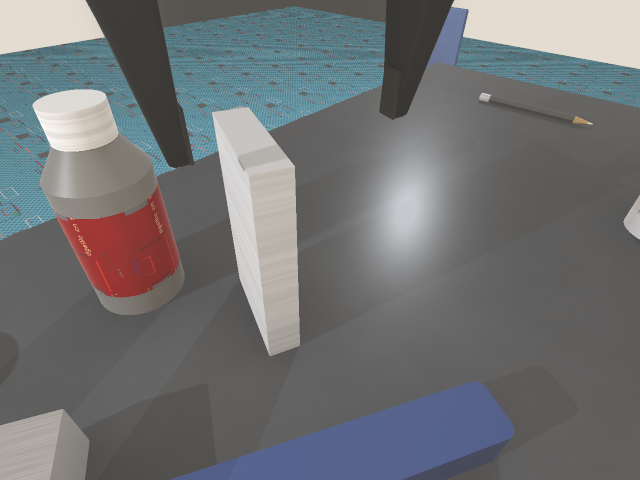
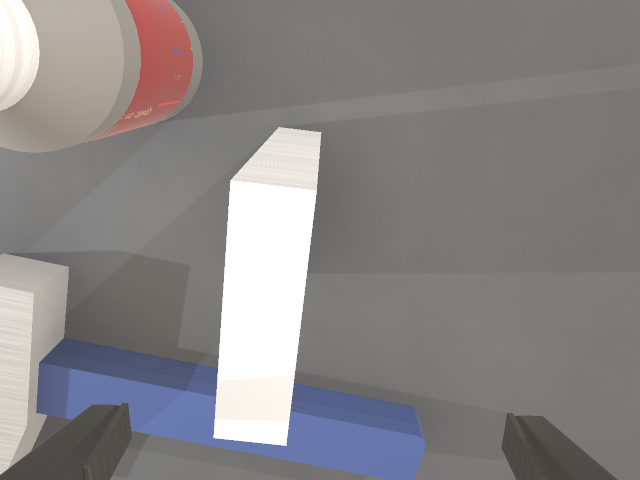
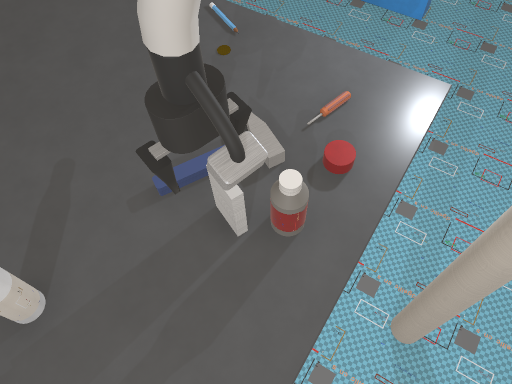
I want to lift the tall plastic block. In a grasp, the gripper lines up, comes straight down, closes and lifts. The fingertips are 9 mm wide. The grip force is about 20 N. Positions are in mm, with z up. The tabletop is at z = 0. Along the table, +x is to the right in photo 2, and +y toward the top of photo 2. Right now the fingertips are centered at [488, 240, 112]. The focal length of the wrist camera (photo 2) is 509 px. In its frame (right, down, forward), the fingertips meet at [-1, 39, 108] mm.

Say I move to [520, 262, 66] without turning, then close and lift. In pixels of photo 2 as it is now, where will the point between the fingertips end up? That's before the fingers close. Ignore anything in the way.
[431, 257]

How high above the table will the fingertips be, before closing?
66 mm

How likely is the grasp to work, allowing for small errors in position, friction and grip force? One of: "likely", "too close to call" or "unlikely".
unlikely
